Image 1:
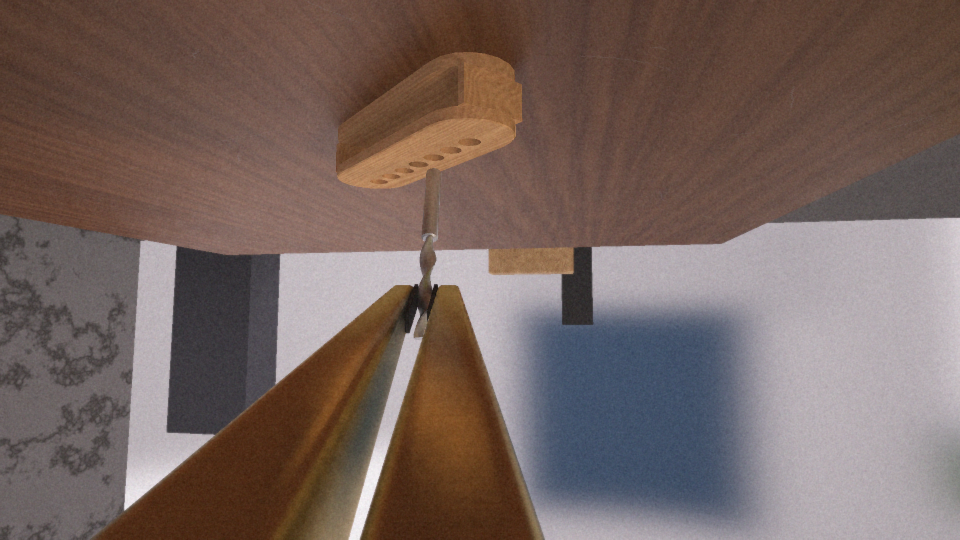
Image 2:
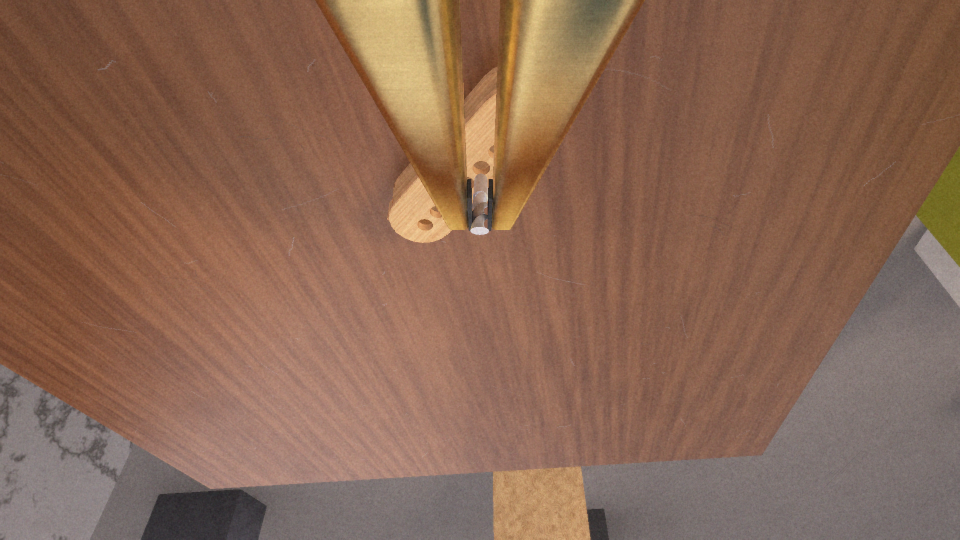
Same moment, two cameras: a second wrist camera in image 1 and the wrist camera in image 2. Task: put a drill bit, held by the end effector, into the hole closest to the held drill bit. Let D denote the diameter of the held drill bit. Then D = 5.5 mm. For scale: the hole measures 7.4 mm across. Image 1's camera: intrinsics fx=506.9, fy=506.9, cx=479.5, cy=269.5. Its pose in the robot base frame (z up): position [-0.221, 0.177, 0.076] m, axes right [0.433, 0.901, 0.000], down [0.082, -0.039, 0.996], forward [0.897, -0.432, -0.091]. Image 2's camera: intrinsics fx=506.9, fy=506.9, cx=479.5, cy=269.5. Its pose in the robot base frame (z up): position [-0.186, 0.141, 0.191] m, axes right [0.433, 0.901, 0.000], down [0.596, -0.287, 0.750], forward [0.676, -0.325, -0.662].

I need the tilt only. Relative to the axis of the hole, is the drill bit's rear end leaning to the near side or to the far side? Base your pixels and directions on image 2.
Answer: near side

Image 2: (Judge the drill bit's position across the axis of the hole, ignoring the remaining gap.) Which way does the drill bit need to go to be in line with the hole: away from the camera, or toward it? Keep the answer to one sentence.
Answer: It needs to go toward the camera.

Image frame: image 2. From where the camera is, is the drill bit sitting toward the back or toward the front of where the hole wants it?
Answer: back
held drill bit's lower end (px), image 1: (434, 172)
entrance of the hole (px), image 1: (434, 157)
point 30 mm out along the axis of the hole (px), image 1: (433, 241)
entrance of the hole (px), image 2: (481, 168)
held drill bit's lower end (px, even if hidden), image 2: (480, 179)
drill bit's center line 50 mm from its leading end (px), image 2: (480, 216)
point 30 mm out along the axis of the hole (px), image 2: (481, 217)
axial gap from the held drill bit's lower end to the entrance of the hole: 4.6 mm
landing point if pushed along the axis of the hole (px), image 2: (480, 173)
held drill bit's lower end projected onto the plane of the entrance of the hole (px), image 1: (434, 159)

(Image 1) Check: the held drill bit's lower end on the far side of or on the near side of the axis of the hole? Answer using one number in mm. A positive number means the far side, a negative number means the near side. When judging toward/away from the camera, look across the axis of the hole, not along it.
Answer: 2.5

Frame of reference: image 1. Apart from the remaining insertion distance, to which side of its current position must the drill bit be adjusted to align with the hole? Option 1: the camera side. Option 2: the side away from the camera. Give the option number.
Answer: 1
